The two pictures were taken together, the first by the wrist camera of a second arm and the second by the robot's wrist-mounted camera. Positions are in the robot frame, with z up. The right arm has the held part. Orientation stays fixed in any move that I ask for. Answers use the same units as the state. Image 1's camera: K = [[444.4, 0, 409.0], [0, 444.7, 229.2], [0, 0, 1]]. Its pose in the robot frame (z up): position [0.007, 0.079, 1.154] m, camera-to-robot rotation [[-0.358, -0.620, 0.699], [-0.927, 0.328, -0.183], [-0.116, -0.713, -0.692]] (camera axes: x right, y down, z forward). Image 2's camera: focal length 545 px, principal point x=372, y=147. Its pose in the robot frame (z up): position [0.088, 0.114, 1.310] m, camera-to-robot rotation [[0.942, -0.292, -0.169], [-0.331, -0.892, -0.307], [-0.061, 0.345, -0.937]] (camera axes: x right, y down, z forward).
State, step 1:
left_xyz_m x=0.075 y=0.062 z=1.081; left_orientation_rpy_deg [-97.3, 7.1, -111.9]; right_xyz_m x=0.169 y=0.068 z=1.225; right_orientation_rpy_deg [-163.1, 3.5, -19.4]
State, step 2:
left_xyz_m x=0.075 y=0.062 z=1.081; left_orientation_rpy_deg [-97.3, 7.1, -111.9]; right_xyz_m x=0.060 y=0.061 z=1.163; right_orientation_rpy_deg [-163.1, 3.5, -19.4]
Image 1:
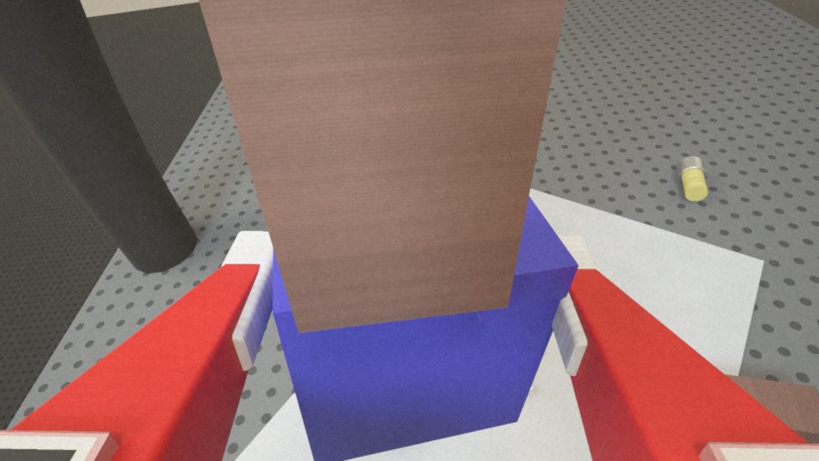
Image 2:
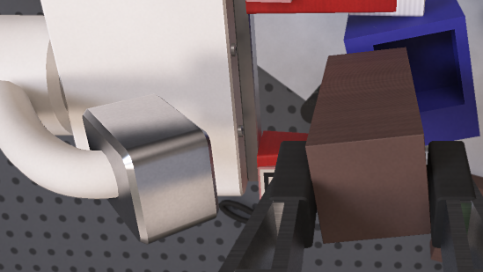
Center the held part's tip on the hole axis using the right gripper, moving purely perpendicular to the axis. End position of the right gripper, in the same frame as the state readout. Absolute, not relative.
x=0.079 y=0.058 z=1.163

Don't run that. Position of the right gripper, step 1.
x=0.169 y=0.068 z=1.225

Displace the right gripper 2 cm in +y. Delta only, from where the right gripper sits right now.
x=0.000 y=0.020 z=0.000
